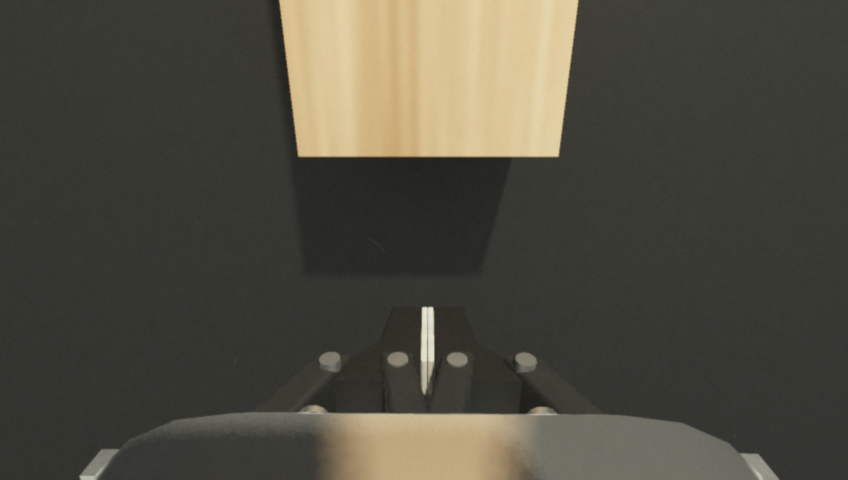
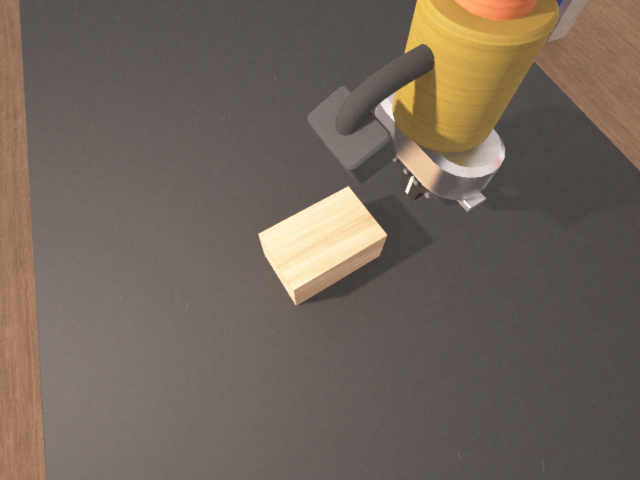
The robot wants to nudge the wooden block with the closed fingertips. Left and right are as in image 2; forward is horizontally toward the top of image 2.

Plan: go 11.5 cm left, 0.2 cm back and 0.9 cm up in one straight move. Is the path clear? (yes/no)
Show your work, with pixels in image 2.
Path of the gripper's tip: (411, 190) to (281, 186)
Height above the table: 3.1 cm to 4.0 cm
After 5.3 cm, a finger hits the wooden block at (355, 196).
Answer: no
